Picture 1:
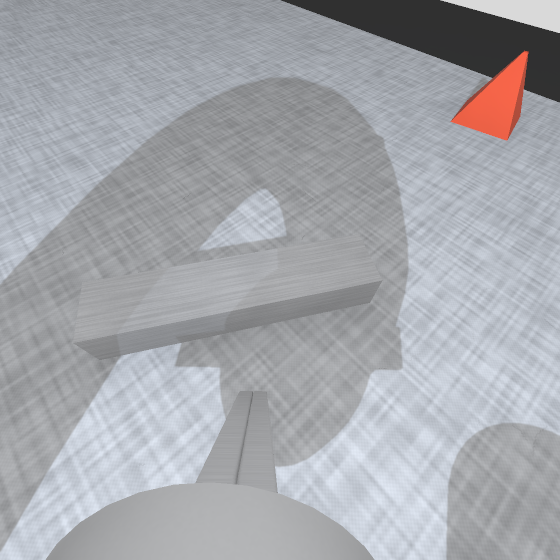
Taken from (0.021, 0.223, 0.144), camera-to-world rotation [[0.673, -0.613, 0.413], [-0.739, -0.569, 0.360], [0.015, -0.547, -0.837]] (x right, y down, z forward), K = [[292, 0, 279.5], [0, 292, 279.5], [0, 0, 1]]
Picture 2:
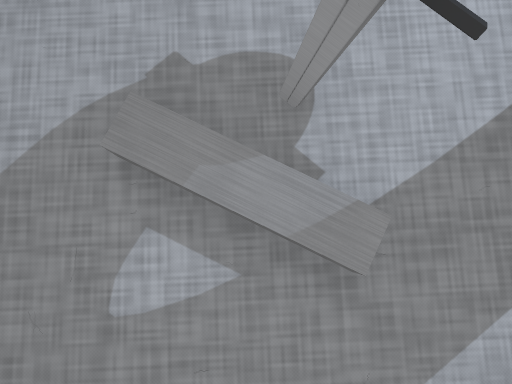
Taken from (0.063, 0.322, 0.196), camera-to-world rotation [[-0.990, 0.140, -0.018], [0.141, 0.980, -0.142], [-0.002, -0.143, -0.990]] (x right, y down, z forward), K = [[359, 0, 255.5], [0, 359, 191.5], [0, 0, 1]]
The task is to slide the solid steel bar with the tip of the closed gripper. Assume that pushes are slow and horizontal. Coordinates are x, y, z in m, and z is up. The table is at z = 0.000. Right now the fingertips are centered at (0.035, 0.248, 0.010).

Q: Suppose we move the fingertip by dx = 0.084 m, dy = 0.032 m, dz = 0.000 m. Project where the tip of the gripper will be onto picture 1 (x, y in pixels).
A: (315, 247)

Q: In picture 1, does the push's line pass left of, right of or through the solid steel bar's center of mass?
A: Right of it

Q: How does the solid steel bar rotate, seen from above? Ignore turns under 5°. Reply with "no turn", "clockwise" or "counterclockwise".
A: counterclockwise
